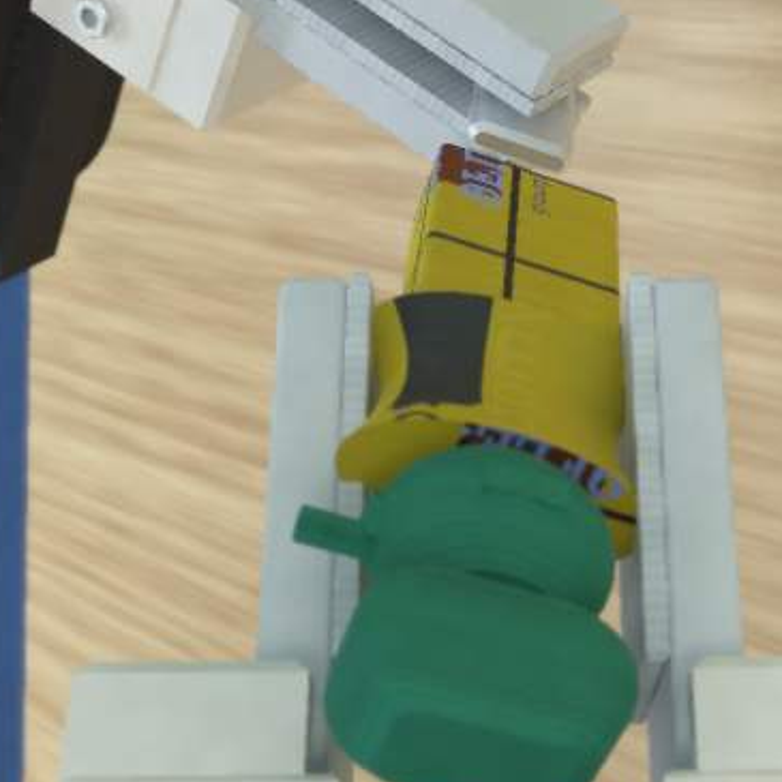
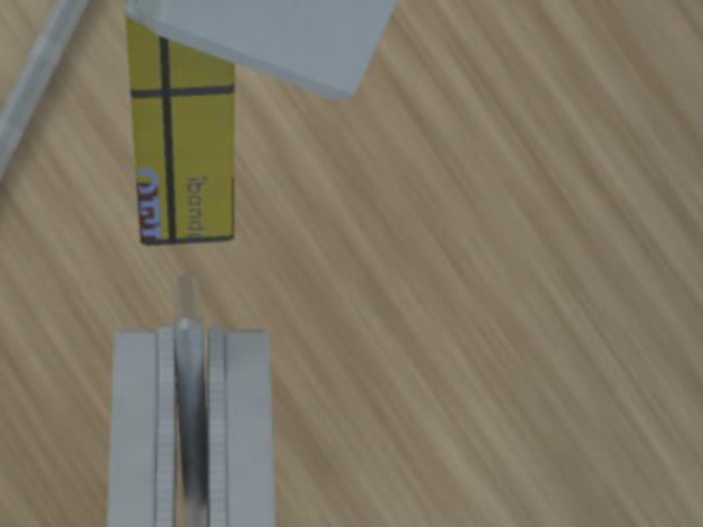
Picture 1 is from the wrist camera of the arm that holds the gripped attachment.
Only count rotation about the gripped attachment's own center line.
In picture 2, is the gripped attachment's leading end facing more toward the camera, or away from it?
Away
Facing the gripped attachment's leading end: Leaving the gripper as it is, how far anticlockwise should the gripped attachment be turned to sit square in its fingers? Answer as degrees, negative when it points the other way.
-19
